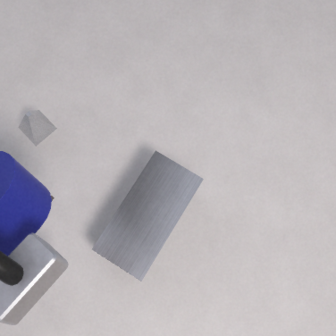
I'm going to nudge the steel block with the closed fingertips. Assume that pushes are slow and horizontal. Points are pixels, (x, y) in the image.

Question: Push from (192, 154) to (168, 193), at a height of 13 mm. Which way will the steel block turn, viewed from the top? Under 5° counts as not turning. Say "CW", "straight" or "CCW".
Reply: straight
